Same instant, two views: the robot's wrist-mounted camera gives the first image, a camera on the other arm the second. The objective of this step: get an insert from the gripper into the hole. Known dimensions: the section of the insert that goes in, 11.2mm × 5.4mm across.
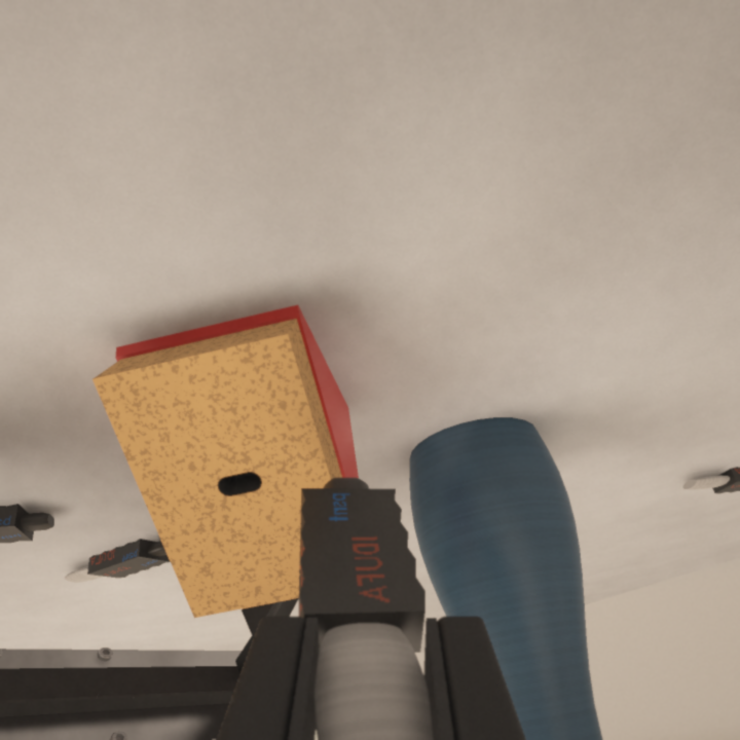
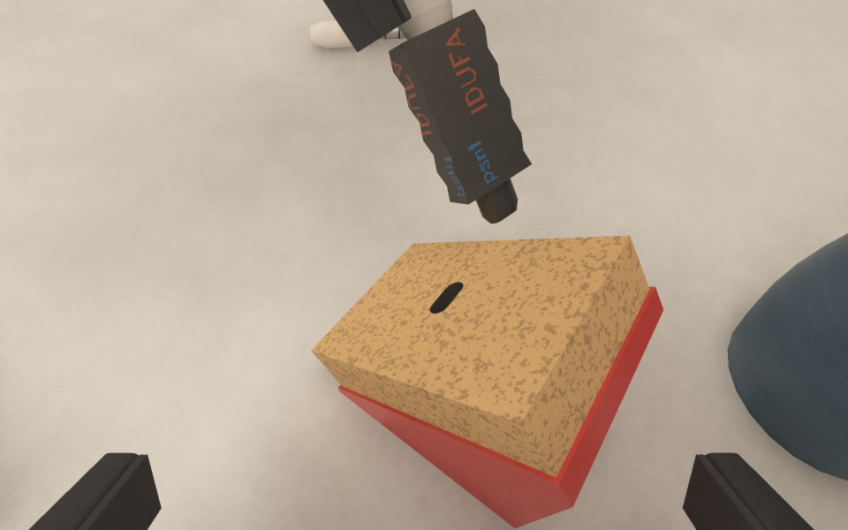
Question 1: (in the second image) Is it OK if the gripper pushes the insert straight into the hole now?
Not yet. Tilt the insert's back end 6° left and 3° to the near side, pivoting on its tip. Twist it 17° counterclockwise, as seen from its back end. Move the insert 23.0 mm left and 14.5 mm to the near side. Then guide it straight in.

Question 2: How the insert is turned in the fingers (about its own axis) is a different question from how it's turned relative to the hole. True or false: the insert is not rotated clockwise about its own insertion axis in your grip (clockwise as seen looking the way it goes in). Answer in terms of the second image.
False

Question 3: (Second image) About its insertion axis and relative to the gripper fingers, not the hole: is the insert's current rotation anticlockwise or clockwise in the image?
clockwise
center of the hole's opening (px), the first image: x=239, y=484
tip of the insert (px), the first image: x=345, y=485
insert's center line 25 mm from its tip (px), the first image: x=353, y=547
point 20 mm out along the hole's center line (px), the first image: x=219, y=530
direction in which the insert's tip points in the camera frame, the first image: [-0.11, -0.33, 0.94]
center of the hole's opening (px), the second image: x=446, y=297
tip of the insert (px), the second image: x=503, y=215
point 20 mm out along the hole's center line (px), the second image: x=406, y=234
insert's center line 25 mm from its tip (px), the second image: x=468, y=127
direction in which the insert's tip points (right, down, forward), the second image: [0.41, 0.83, 0.39]
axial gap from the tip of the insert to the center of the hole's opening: 5.1 mm
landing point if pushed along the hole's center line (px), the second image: x=510, y=230
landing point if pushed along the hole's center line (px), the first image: x=346, y=474

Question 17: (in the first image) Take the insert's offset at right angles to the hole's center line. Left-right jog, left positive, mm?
25.3 mm
